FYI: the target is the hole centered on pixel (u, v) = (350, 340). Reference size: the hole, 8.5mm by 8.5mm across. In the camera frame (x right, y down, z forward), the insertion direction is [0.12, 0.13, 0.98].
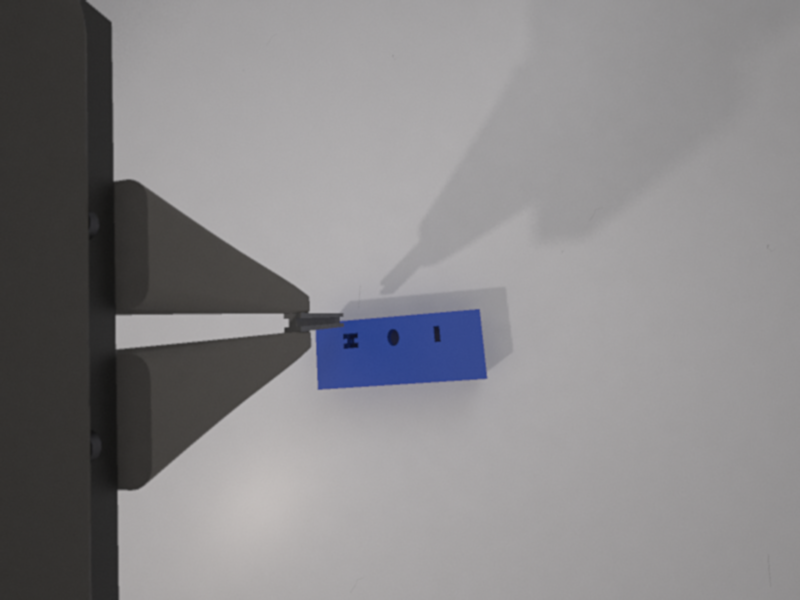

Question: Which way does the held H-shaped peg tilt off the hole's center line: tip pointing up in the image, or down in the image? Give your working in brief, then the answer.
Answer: Tip at x=337, y=320
30 mm back along its center line: x=313, y=321
If it were straight, that would be at x=317, y=315
The difference has a component of 6.8 px down in the image
At about 2.25 px/mm, that's 6.8 / 2.25 = 3.0 mm
Its back end leans asin(3.0 / 30) = 6° that way, so its tip points up in the image
So: Up
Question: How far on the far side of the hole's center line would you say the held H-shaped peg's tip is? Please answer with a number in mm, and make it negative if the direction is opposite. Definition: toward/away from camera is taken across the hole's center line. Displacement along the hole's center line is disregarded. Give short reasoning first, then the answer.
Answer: Tip at x=337, y=320, hole at x=350, y=340
Gap along the axis ≈ 9.6 mm
Pushed straight in, it lands at x=342, y=321
Its miss has a component of 11.5 px farther from the camera
Scale that way ≈ 1.74 px/mm
Offset = 11.5 / 1.74 = 6.6 mm
So: +6.6
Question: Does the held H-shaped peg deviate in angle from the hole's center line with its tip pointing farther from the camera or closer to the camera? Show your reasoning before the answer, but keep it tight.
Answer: Tip at x=337, y=320
30 mm back along its center line: x=313, y=321
If it were straight, that would be at x=317, y=315
The difference has a component of 2.9 px farther from the camera
At about 2.15 px/mm, that's 2.9 / 2.15 = 1.3 mm
Its back end leans asin(1.3 / 30) = 2° that way, so its tip points closer to the camera
So: Closer
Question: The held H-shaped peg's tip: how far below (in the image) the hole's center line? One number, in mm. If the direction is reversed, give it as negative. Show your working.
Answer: Tip at x=337, y=320, hole at x=350, y=340
Gap along the axis ≈ 9.6 mm
Pushed straight in, it lands at x=342, y=321
Its miss has a component of 17.7 px up in the image
Scale that way ≈ 1.81 px/mm
Offset = 17.7 / 1.81 = 9.8 mm
So: -9.8
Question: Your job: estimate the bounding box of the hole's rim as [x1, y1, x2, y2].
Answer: [343, 332, 358, 348]
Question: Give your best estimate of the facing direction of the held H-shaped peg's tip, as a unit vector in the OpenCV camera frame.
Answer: [0.18, 0.04, 0.98]
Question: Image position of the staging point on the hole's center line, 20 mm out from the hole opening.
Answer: x=340, y=340
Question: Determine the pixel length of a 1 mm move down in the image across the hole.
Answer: 1.8
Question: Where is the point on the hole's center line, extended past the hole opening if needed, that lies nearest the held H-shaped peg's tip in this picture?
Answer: x=345, y=340
